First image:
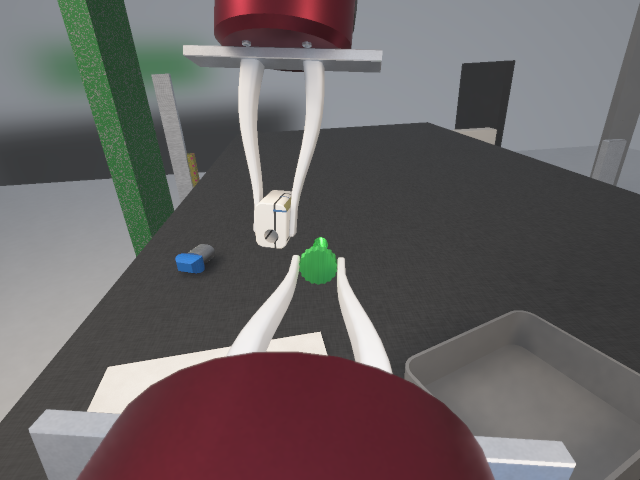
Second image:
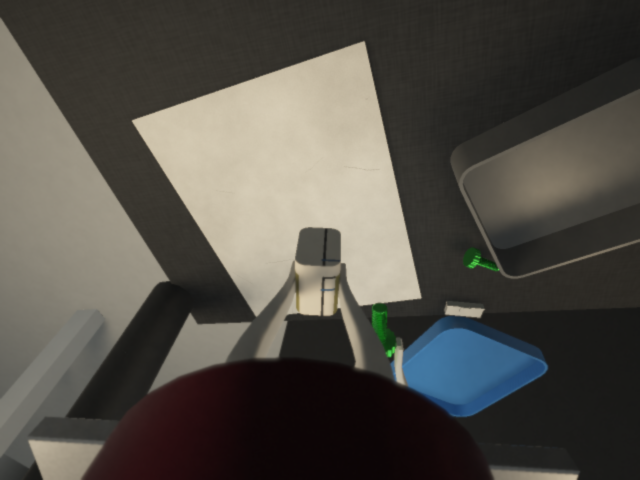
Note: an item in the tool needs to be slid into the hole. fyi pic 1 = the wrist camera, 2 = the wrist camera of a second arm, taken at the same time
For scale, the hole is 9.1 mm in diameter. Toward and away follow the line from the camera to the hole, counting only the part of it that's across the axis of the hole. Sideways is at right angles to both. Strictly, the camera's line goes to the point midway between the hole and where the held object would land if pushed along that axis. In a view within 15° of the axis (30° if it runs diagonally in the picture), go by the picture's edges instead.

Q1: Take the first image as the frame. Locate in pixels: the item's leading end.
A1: (320, 243)

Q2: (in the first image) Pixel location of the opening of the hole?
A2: (271, 236)

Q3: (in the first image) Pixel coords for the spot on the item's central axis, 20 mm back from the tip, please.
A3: (319, 258)

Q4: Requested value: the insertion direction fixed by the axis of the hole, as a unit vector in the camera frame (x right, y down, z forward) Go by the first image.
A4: [0.15, -0.38, 0.91]

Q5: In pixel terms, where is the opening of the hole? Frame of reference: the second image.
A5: (318, 285)

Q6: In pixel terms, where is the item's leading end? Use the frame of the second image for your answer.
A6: (379, 307)

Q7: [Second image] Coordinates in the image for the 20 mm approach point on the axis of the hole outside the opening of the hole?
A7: (318, 312)

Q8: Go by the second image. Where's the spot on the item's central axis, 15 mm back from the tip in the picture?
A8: (379, 326)

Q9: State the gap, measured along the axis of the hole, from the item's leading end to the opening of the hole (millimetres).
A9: 11

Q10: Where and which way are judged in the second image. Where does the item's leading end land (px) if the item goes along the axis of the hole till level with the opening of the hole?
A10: (382, 292)

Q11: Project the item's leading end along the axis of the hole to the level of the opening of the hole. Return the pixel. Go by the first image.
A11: (323, 236)

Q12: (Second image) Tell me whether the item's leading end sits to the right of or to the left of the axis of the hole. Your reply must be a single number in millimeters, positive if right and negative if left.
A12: 32

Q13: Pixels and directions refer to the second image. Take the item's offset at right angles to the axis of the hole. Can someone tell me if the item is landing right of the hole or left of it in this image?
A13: It's landing right of it.

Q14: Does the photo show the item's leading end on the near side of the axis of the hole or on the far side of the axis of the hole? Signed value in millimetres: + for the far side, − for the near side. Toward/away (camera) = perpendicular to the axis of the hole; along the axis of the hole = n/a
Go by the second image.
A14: 0

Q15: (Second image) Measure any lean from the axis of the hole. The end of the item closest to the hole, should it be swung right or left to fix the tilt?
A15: It should be swung right.

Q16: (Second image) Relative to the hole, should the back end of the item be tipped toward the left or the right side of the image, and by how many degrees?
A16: Toward the left side, 6 degrees
